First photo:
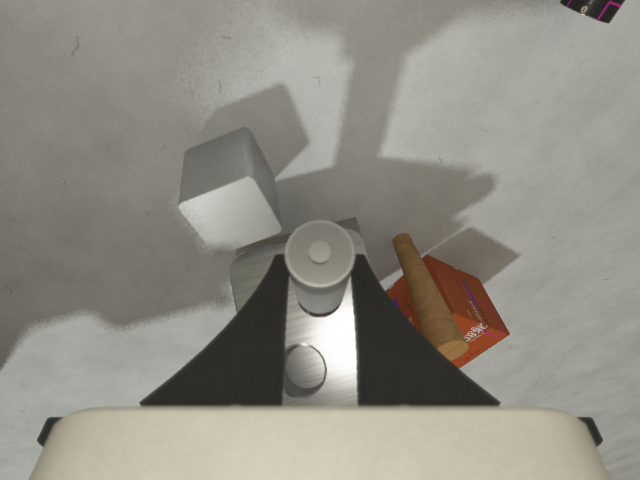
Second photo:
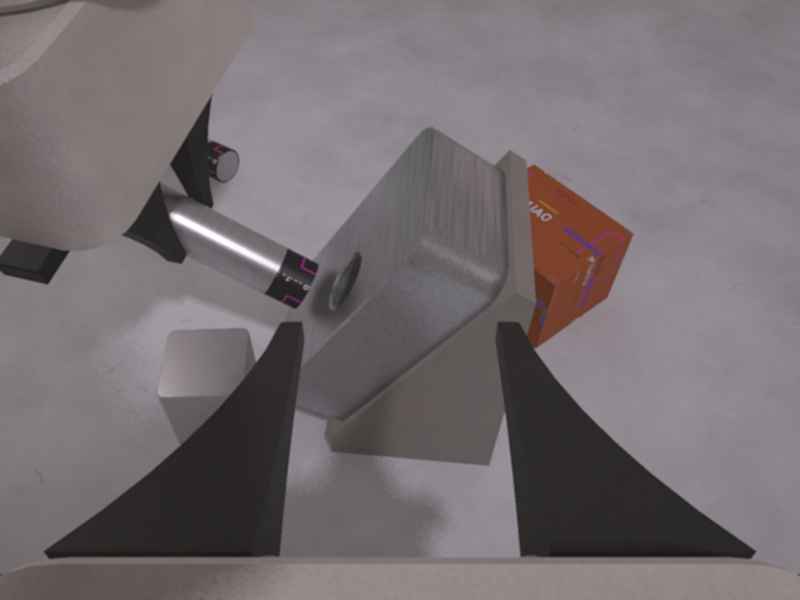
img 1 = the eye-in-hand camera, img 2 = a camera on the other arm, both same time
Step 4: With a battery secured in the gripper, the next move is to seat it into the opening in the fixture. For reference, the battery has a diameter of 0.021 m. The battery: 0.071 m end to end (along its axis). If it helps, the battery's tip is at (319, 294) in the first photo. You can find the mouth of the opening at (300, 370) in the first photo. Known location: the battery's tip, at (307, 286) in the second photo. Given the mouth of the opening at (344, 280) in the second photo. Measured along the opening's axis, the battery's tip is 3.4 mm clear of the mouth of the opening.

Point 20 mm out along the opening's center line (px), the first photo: (294, 373)
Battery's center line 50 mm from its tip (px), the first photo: (319, 268)
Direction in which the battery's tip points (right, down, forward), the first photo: [0.00, 0.30, 0.95]
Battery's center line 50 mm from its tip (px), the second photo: (192, 229)
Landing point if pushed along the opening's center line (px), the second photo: (314, 290)
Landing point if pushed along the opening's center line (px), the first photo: (320, 295)
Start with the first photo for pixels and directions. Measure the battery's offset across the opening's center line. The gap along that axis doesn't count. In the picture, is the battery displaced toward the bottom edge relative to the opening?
No
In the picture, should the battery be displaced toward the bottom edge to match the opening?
Yes
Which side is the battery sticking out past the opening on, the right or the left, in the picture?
right
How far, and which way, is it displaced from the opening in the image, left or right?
9.0 mm right
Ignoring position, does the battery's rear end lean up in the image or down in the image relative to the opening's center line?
Up
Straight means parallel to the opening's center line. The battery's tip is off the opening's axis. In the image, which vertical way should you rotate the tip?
Up
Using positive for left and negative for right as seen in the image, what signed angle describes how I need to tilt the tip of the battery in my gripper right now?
-4°
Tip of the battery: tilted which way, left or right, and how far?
4° to the left
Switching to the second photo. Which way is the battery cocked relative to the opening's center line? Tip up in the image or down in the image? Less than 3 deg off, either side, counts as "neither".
neither
